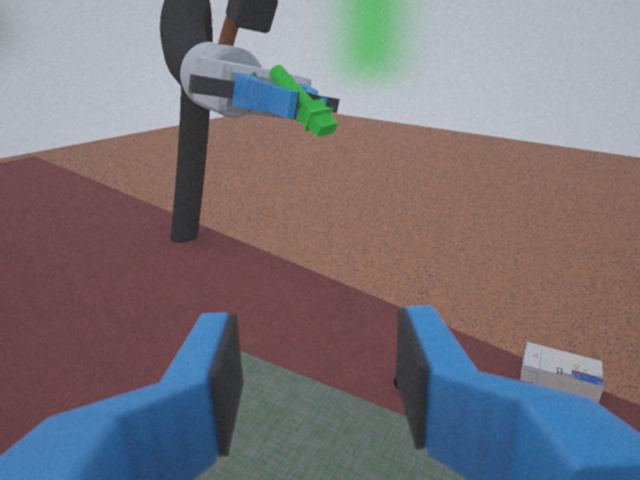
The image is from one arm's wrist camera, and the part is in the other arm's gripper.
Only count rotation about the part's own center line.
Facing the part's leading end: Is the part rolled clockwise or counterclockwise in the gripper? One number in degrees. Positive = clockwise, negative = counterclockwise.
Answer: -10
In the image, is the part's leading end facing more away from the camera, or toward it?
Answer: Toward
